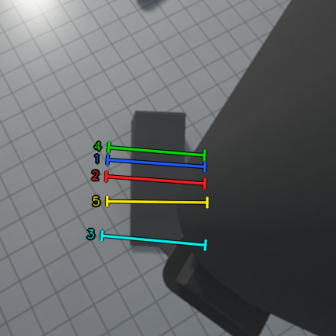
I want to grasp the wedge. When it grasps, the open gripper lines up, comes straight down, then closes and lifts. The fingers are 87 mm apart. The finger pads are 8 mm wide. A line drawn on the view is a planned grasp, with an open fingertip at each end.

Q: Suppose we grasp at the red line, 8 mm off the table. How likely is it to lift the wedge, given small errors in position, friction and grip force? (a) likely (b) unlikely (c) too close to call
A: a
